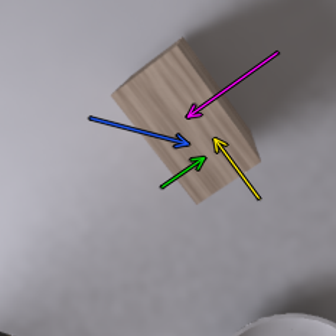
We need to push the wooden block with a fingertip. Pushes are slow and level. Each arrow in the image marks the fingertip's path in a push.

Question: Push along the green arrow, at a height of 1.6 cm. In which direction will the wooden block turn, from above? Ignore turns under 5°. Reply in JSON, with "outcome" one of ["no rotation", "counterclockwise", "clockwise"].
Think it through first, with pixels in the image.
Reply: The push goes from (162, 186) to (204, 158).
In the image, it goes mostly right.
The center of mass is at (189, 115). Projected to the push's height, it's at (190, 109).
The push's line passes below the center of mass.
Pushing right, below the center of mass, turns it counterclockwise.
Answer: {"outcome": "counterclockwise"}
